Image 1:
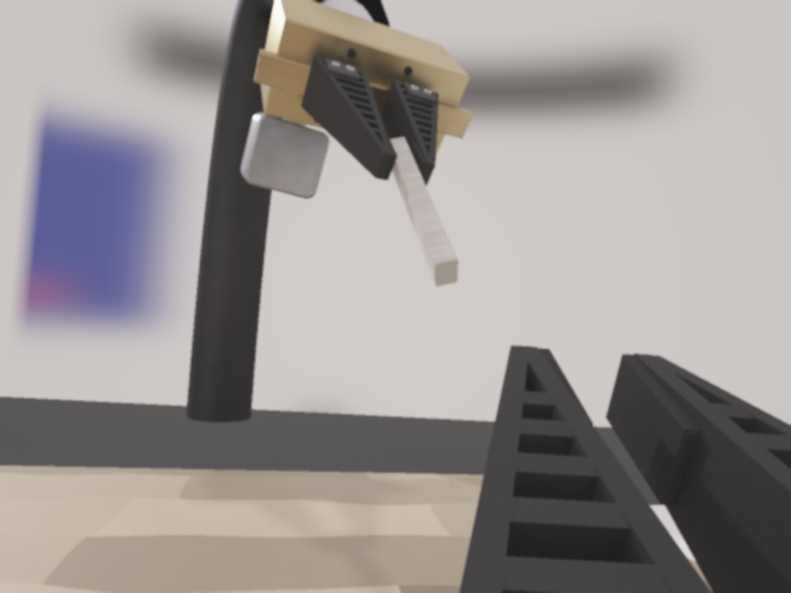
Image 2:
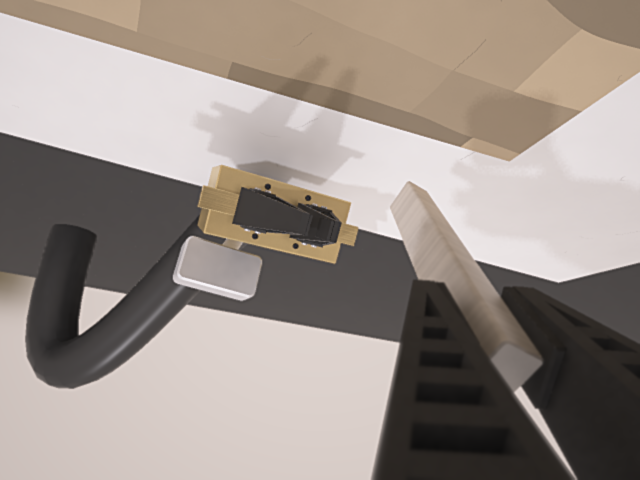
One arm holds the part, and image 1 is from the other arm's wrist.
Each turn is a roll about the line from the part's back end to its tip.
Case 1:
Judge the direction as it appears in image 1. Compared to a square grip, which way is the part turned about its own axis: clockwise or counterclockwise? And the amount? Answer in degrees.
counterclockwise, 26°
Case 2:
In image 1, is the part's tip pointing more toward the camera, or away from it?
toward
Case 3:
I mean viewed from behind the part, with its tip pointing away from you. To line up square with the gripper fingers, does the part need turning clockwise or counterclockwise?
counterclockwise
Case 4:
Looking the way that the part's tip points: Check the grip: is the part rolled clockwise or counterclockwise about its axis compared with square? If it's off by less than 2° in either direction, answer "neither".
clockwise
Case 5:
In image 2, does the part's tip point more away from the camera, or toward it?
away
